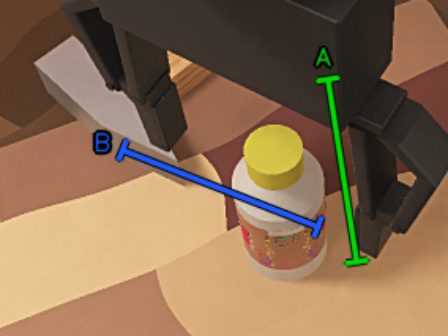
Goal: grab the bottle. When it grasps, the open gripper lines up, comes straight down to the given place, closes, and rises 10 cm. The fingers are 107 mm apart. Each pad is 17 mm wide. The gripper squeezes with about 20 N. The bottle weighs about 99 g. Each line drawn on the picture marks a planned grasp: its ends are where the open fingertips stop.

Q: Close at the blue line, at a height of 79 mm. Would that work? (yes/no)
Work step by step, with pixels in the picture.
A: Open fingertips: (122, 150) and (317, 226)
Way in: clear.
The fingers overlap it by 21 mm from their tips.
They meet a corner or a slope.
That's too steep for friction to hold.
Answer: no
